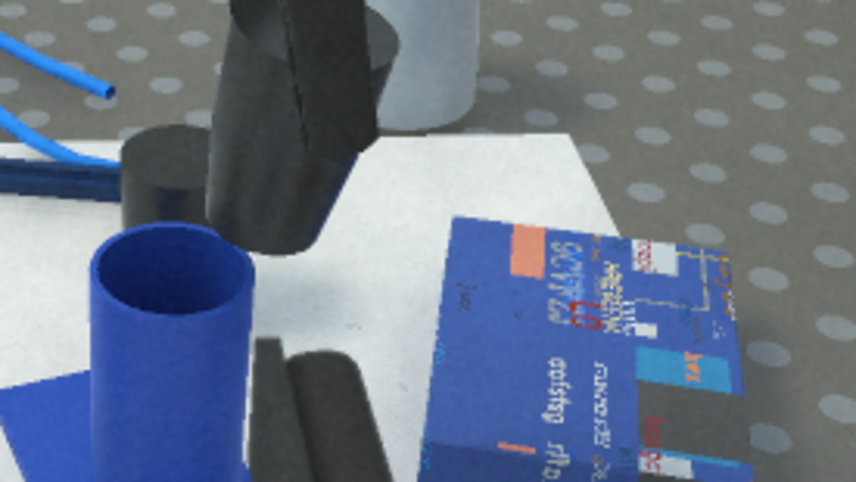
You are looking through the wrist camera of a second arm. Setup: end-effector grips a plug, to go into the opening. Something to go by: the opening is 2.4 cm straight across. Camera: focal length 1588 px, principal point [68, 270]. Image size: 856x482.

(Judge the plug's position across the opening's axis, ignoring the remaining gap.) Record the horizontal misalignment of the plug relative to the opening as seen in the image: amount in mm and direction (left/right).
14 mm right
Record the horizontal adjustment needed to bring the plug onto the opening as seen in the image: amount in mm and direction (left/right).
14 mm left
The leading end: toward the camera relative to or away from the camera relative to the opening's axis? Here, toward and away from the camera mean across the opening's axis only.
away
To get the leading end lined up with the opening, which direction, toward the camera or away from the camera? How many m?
toward, 0.003 m
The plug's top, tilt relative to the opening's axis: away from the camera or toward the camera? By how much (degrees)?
toward, 1.3 deg
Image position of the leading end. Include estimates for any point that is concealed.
[262, 219]
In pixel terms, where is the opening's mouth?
[172, 269]
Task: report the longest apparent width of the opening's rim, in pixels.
150 px
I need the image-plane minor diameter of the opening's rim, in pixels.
88 px
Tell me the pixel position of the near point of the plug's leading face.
[261, 254]
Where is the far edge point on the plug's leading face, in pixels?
[262, 187]
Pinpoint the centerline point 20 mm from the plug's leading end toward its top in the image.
[291, 114]
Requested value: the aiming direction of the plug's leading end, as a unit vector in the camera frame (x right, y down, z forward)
[-0.15, 0.77, 0.62]
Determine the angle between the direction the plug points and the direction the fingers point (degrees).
21.2 deg
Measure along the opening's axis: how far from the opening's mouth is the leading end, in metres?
0.008 m
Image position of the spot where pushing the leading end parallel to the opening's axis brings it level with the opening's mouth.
[259, 261]
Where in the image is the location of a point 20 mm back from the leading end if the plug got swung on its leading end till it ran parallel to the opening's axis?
[270, 109]
